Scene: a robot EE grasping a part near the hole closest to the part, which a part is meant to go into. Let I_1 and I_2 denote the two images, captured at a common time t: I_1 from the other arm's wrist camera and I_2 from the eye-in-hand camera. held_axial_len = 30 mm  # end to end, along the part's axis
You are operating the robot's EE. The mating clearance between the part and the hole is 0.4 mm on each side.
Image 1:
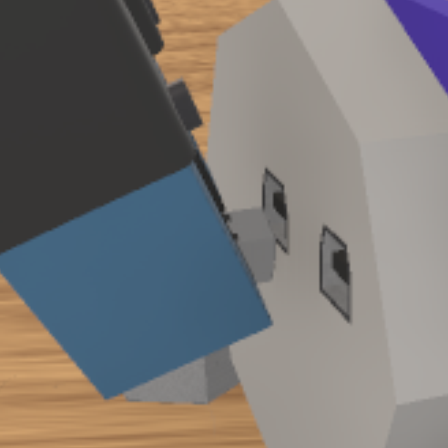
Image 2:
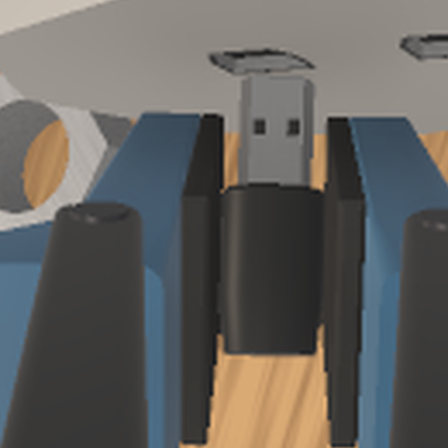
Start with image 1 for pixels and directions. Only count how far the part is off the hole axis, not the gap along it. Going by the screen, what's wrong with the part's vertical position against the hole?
It's low
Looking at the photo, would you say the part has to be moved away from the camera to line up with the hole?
No
